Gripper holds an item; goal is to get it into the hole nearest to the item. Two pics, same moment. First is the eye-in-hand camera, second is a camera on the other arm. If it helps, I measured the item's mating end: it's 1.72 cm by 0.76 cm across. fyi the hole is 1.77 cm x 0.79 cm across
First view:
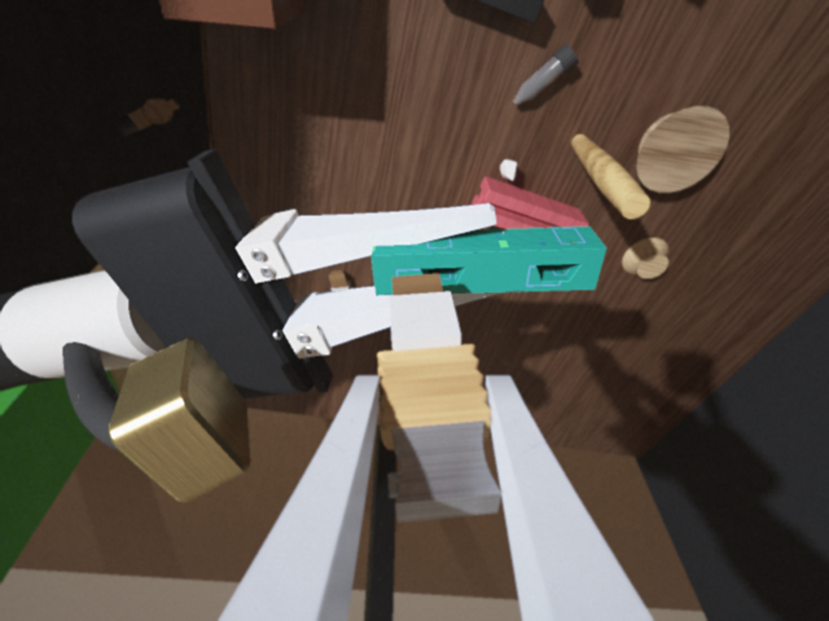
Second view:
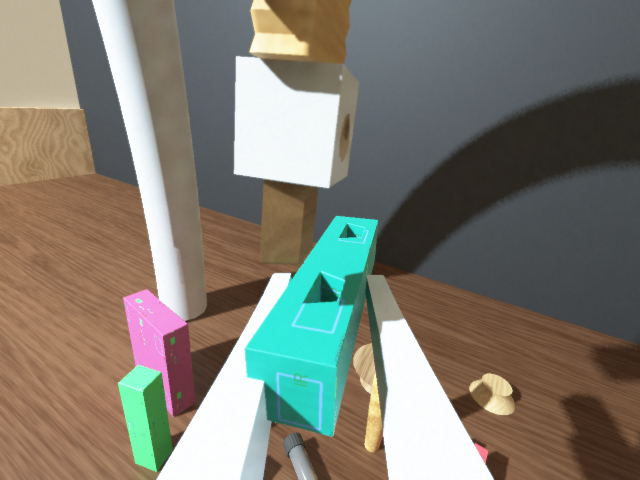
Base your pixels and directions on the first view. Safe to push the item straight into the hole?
Not yet. Swing the item's tail end 4° left and 4° towards the camera, pivoting on its tip. Shift the item 10.5 mm right and 7.2 mm away from the camera. Then guide it straight in.
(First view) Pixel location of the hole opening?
(442, 276)
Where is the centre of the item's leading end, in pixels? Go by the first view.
(415, 283)
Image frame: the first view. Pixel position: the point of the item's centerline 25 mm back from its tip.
(422, 329)
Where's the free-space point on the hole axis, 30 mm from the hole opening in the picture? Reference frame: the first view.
(447, 323)
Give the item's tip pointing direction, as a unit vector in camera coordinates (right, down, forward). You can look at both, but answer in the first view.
[-0.08, -0.65, 0.76]
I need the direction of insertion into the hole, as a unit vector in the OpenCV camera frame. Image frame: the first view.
[-0.01, -0.60, 0.80]
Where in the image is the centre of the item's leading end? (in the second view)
(290, 254)
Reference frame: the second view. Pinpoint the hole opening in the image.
(326, 287)
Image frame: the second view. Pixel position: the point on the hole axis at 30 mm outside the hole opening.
(330, 179)
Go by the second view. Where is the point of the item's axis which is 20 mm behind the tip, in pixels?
(297, 167)
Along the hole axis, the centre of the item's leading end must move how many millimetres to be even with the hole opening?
14.2 mm
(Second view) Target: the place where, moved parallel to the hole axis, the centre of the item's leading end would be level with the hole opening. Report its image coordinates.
(291, 305)
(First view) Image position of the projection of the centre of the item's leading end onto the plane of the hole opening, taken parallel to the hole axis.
(415, 263)
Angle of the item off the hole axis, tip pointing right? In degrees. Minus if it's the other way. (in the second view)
-5
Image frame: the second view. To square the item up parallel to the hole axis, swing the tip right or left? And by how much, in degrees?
5° right
